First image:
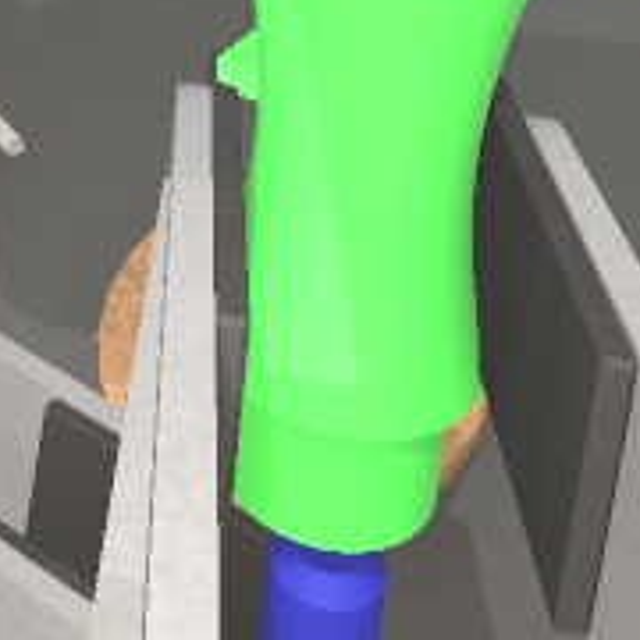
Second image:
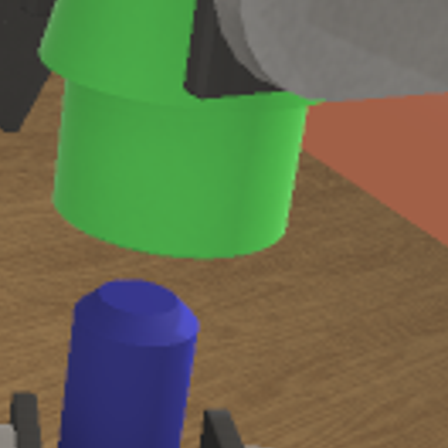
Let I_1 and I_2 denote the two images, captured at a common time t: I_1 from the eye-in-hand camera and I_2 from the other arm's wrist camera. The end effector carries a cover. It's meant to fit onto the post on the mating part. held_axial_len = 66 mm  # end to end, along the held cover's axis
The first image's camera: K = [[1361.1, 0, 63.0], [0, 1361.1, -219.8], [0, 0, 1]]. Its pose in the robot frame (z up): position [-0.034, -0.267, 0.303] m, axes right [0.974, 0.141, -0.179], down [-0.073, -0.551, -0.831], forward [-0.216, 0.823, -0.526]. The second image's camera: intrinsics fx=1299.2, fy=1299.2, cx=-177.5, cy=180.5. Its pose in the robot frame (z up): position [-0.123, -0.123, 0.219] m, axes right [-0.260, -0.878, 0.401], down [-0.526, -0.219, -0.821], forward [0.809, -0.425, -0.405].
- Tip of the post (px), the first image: x=329, y=543
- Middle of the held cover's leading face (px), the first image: x=325, y=468
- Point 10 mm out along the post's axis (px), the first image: x=340, y=452
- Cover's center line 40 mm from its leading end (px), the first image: x=374, y=61
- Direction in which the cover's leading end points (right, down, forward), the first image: [-0.05, 0.97, 0.25]
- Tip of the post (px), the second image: x=138, y=296
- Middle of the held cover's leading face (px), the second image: x=166, y=211
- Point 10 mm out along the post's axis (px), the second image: x=152, y=192
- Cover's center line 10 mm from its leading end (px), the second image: x=182, y=101
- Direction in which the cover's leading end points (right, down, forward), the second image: [-0.03, 0.93, 0.37]
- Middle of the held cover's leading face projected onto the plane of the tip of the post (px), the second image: x=153, y=302
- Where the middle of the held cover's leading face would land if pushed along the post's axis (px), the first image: x=315, y=548
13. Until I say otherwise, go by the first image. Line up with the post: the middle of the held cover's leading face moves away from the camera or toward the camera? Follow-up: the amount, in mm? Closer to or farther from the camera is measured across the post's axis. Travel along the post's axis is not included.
Away, 1 mm
